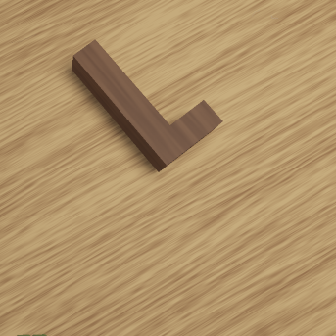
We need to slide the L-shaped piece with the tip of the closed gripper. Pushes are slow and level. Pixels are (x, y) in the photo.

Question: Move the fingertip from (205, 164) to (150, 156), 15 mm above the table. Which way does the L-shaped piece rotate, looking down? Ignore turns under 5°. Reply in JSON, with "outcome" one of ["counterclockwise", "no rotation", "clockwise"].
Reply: {"outcome": "clockwise"}

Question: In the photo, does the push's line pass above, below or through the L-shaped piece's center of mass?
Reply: Below it

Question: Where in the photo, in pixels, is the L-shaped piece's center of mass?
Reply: (141, 111)

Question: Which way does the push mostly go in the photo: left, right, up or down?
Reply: left
